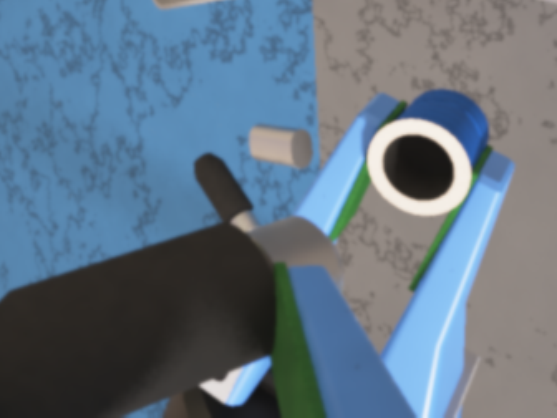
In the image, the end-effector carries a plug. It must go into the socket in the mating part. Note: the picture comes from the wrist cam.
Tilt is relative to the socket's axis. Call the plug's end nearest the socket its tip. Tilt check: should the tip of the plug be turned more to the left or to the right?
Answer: left
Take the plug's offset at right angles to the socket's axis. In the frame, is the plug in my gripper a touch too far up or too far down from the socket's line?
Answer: up
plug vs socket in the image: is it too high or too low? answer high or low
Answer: high
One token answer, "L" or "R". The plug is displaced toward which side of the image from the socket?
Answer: R
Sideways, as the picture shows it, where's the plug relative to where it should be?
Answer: Too far right
